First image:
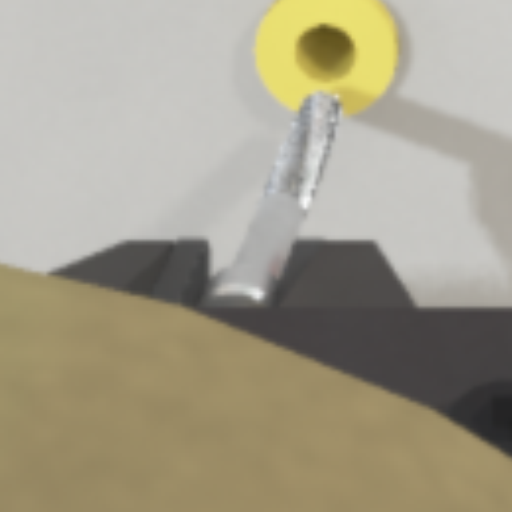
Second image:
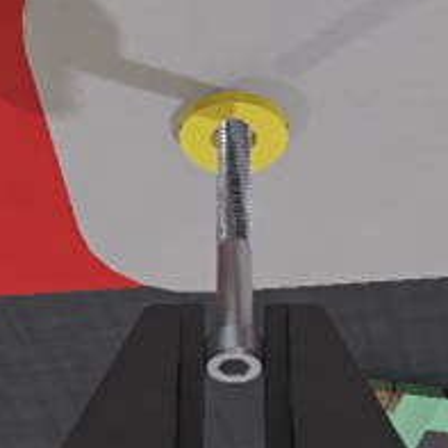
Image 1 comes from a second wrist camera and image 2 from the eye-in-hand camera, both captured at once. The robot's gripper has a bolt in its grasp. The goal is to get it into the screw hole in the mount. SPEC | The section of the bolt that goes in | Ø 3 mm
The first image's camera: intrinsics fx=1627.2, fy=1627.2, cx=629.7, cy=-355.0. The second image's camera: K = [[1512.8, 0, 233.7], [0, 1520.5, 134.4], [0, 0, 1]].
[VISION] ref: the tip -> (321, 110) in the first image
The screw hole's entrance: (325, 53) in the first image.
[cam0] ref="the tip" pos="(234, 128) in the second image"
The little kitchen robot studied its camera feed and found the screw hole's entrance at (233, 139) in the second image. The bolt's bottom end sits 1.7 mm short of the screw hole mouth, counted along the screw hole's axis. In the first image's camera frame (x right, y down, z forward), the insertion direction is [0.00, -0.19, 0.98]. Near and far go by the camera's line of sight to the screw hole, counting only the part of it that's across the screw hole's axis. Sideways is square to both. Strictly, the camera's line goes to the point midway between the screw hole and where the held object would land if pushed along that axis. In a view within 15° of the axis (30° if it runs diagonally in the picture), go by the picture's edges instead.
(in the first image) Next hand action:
Shift the bolt 1.2 mm to the left and 3.1 mm toward the viewer. Then slide it straight in.
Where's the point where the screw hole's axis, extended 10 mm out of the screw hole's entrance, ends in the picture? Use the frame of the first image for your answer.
(295, 124)
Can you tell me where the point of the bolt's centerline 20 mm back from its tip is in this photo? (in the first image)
(253, 282)
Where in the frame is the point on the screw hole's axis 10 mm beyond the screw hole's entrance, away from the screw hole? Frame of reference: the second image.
(233, 228)
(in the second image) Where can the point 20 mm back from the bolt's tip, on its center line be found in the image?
(234, 322)
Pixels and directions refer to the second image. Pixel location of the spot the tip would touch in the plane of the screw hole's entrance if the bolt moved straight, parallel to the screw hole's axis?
(234, 113)
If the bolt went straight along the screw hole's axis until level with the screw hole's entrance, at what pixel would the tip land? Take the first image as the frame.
(326, 99)
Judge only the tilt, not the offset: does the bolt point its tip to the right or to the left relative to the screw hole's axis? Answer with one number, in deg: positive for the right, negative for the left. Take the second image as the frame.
-0.1
